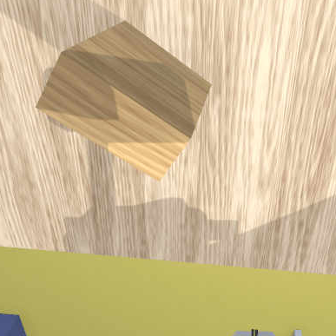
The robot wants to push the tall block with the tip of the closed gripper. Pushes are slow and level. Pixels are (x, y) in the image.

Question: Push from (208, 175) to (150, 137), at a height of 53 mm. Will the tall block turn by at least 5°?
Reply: Yes
